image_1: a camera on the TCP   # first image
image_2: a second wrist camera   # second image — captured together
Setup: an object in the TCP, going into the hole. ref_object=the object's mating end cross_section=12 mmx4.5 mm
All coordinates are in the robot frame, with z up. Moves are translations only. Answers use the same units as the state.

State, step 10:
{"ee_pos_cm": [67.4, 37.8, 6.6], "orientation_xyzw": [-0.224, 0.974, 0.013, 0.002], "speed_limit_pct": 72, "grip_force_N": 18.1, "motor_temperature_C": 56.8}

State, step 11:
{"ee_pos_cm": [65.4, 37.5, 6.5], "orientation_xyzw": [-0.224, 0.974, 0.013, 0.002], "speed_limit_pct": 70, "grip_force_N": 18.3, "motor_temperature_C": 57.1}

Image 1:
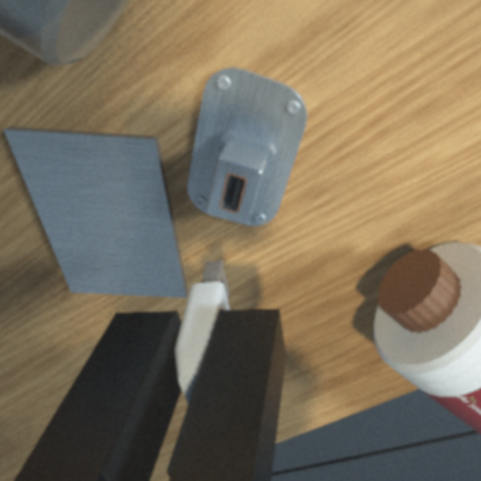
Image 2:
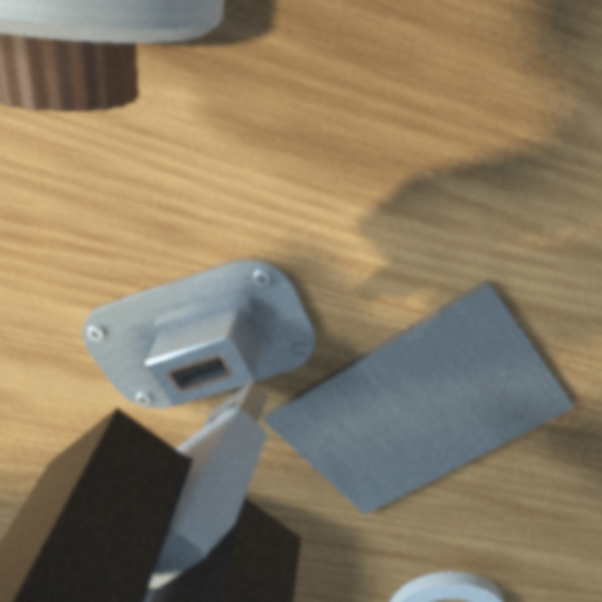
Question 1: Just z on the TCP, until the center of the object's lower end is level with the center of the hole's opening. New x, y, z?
[65.4, 37.5, 4.4]
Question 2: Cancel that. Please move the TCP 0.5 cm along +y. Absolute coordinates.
[65.4, 38.0, 6.5]
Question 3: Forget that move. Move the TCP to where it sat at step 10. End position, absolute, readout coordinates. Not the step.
[67.4, 37.8, 6.6]
